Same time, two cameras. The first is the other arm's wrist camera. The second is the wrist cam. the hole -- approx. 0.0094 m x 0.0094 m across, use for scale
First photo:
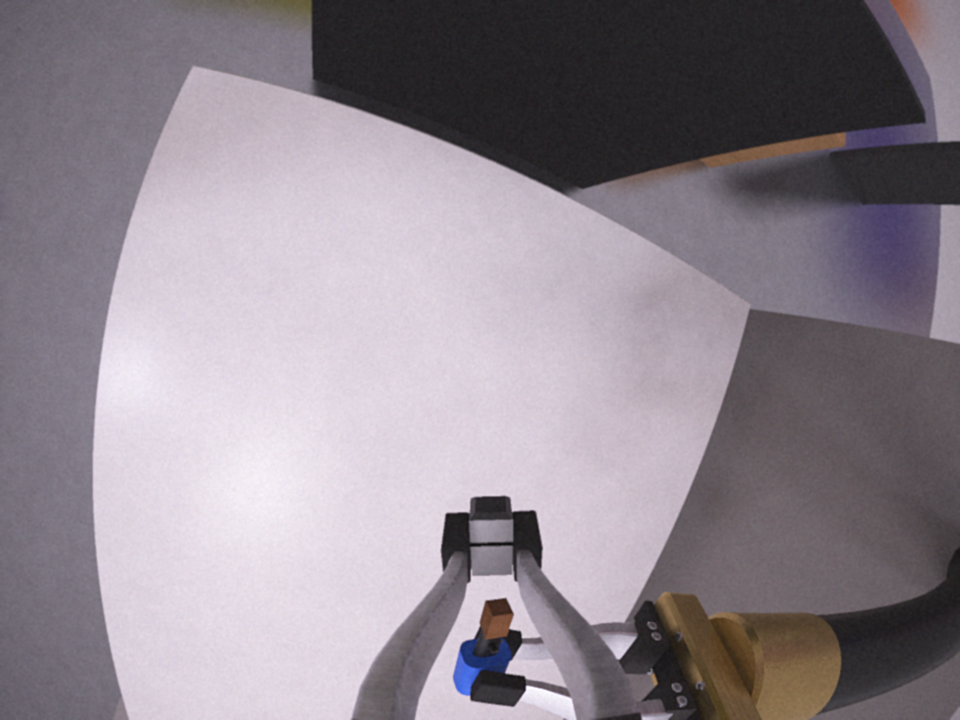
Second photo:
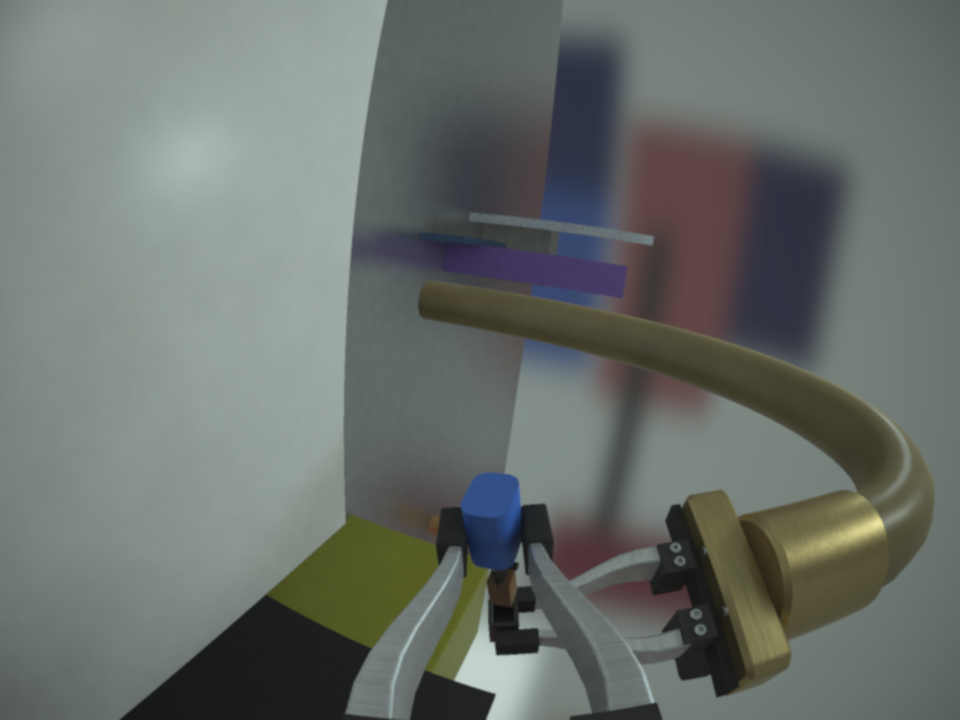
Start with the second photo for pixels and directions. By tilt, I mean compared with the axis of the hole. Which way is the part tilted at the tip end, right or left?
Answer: Right
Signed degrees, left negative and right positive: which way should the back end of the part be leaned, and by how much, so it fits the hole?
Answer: +4°
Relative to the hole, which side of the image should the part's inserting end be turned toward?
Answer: Left
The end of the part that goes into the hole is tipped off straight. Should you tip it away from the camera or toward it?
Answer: away
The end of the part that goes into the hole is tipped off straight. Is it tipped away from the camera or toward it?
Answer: toward
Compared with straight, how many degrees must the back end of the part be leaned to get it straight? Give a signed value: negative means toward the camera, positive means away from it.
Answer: -11°
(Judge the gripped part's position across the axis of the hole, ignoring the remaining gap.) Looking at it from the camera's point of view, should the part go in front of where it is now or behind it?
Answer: behind
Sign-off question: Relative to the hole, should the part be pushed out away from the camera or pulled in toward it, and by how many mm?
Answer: Out away from the camera, 2.5 mm
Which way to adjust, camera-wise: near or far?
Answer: Far.
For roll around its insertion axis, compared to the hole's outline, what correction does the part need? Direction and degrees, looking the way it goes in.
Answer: Counterclockwise 18°
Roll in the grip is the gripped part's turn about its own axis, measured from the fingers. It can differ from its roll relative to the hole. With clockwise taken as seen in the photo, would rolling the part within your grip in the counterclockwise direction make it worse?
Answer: No
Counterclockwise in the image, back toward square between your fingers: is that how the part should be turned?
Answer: Yes
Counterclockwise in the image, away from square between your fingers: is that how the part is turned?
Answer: No
